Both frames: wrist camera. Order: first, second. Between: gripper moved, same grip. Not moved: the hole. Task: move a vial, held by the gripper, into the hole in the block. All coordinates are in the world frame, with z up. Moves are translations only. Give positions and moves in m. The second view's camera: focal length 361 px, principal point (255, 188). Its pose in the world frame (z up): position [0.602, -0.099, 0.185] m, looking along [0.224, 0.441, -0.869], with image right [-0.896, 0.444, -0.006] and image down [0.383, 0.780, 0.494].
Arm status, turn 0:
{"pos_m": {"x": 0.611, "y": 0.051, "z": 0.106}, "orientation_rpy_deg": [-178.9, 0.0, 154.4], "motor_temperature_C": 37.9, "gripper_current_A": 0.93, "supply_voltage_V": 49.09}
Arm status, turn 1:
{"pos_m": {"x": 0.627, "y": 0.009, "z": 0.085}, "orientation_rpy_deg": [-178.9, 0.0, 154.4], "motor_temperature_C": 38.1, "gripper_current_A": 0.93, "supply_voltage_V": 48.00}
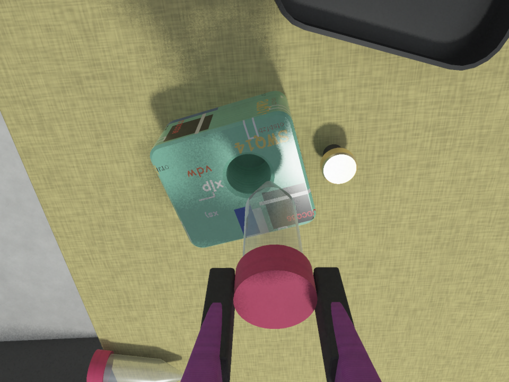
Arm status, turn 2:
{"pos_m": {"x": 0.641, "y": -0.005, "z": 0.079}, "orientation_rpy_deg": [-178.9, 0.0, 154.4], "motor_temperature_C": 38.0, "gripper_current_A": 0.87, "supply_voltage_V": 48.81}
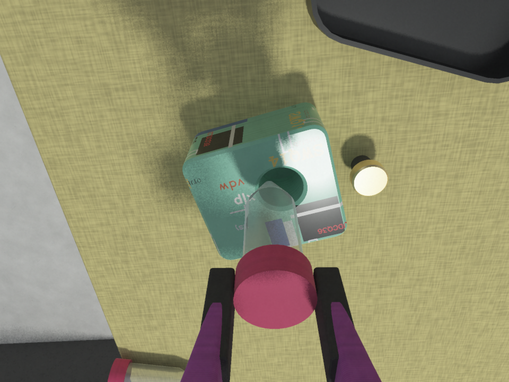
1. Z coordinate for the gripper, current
0.079 m
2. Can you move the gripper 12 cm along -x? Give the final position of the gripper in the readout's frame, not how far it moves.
{"x": 0.521, "y": -0.005, "z": 0.079}
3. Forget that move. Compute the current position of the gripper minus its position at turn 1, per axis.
{"x": 0.014, "y": -0.014, "z": -0.006}
